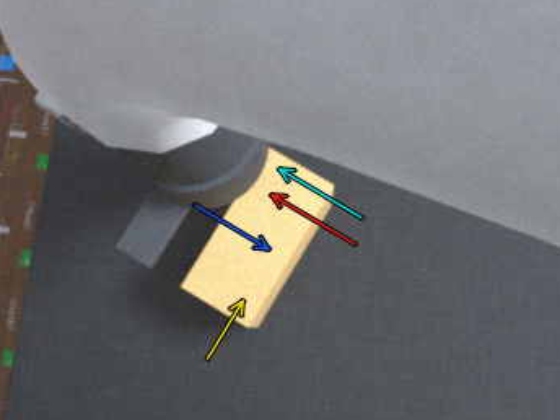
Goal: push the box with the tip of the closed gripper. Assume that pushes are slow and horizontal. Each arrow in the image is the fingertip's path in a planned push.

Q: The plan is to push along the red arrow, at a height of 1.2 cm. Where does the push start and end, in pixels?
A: From [355, 244] to [272, 195]

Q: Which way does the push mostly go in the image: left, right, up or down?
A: left

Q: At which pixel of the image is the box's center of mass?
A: [262, 242]

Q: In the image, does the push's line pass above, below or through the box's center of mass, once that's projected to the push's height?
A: Above it

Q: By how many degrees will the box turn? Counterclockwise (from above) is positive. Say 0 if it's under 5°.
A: 41
